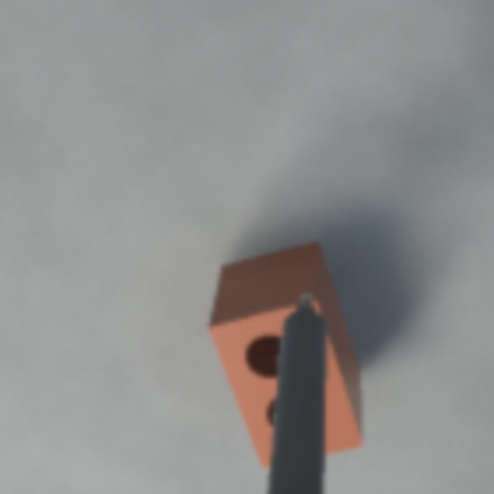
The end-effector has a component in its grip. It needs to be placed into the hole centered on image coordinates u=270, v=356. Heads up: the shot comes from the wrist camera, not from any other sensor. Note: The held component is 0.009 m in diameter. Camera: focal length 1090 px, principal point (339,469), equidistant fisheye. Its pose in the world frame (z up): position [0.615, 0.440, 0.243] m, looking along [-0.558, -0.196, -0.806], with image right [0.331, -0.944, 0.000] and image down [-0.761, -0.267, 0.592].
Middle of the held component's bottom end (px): (306,296)
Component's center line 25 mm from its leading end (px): (303,356)
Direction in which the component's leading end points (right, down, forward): [0.00, -0.59, 0.81]
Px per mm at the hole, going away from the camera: 3.8
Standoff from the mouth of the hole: 7.8 mm
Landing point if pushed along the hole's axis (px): (307,279)

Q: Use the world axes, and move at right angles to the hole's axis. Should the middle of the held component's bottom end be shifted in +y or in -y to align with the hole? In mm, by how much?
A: 1.7 mm +y

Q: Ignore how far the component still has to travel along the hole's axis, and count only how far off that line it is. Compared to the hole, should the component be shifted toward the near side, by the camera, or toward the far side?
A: Toward the far side, 20.0 mm.

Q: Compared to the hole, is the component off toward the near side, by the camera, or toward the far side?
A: Toward the near side, 20.0 mm.

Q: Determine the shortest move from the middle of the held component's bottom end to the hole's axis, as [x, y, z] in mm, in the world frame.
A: [-21.0, 1.7, 0.0]

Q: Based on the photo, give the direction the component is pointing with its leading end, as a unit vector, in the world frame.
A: [0.00, 0.00, -1.00]
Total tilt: 0 degrees
